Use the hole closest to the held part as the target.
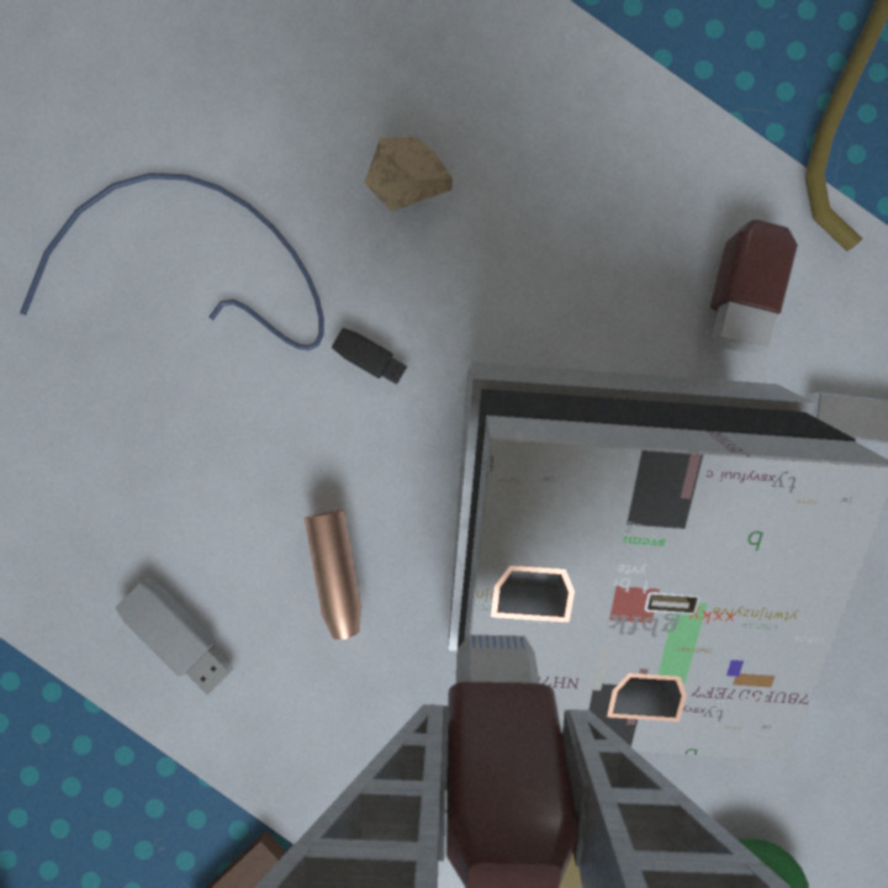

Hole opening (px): [533, 593]
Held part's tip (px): [495, 654]
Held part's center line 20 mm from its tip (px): [502, 735]
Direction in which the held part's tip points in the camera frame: [0.01, -0.48, 0.88]
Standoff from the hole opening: 20.6 mm
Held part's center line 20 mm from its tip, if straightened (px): [501, 726]
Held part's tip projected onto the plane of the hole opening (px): [490, 599]
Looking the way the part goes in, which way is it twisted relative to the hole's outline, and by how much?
Counterclockwise, 3°
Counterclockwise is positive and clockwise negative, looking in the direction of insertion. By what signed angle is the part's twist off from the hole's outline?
+3°
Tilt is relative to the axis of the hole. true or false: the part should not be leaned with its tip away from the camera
false
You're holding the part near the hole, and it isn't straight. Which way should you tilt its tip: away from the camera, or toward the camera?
away
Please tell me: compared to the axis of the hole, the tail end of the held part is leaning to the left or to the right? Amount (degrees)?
1 degree left
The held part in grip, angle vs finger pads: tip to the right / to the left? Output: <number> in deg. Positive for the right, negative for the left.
-1
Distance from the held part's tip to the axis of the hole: 11.4 mm
